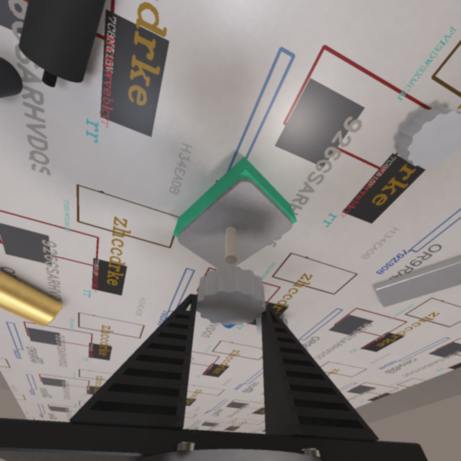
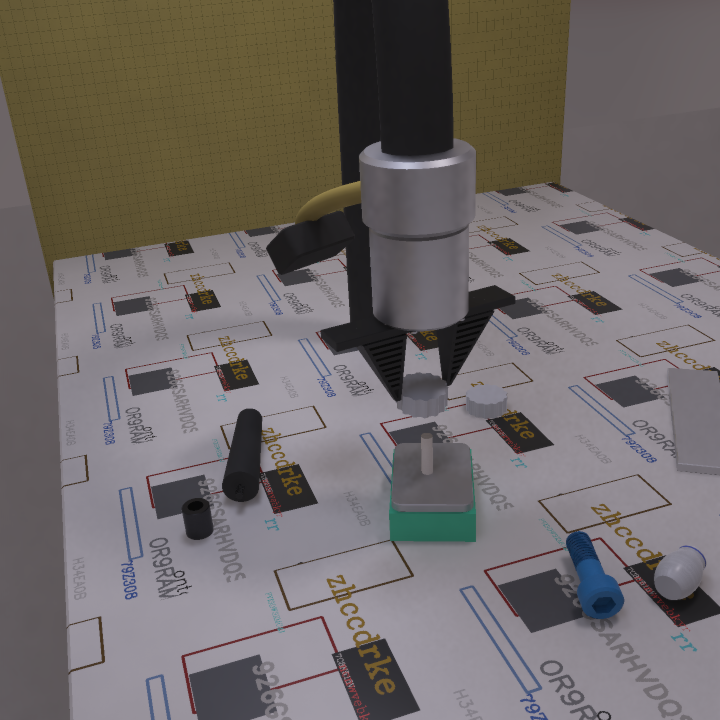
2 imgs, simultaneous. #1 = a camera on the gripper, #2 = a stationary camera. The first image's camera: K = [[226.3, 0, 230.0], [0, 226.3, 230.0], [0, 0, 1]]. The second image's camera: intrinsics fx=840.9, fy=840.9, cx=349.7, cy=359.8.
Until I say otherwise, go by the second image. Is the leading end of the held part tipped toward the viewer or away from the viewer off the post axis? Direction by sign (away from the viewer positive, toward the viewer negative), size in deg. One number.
3.9
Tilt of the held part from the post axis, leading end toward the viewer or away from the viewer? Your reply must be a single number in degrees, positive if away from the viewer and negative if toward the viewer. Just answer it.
3.9
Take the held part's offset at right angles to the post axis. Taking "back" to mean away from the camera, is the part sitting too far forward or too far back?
too far back
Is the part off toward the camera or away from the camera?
away from the camera
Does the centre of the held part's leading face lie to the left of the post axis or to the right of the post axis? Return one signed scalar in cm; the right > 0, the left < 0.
-0.31
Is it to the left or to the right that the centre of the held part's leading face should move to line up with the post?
Right
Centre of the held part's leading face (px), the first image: [231, 286]
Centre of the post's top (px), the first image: [230, 259]
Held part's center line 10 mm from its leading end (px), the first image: [230, 302]
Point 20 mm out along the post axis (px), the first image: [231, 285]
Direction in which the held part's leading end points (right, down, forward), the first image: [0.02, -0.68, 0.73]
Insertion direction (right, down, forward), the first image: [0.00, -0.62, 0.78]
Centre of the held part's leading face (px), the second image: [421, 403]
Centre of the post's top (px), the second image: [426, 435]
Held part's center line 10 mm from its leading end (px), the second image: [421, 390]
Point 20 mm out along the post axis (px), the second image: [426, 410]
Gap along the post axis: 2.41 cm
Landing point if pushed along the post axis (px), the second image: [422, 433]
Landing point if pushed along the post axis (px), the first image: [230, 254]
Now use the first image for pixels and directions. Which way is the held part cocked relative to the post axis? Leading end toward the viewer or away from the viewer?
Toward
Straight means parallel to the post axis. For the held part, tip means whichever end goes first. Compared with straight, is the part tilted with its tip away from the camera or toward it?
It's tilted with its tip toward the camera.
